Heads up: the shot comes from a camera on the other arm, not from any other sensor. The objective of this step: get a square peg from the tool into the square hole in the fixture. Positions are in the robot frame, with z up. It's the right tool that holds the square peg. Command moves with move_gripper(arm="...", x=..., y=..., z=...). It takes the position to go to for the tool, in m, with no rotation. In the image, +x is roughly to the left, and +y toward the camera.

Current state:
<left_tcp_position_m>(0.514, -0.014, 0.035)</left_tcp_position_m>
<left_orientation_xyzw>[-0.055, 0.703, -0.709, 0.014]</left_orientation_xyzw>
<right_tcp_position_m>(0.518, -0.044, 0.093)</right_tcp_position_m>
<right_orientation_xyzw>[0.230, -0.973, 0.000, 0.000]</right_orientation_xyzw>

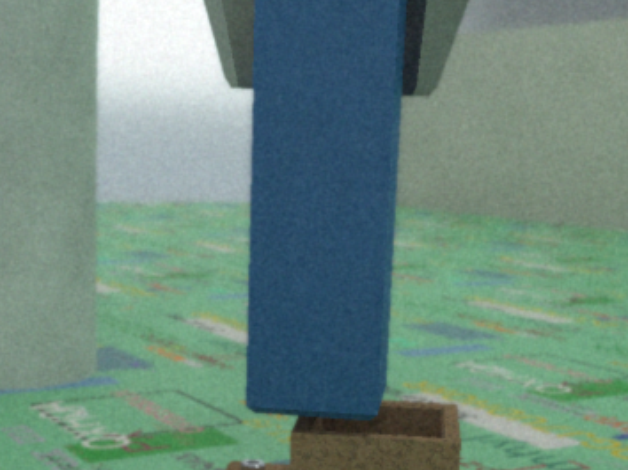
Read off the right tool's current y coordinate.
-0.044 m

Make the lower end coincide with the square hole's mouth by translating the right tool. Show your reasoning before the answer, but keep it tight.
Now at (0.518, -0.044, 0.093)
Move by (-0.009, -0.004, -0.003)
x: 0.518 - 0.009 = 0.509
y: -0.044 - 0.004 = -0.048
z: 0.093 - 0.003 = 0.090
Answer: move_gripper(arm="right", x=0.509, y=-0.048, z=0.090)
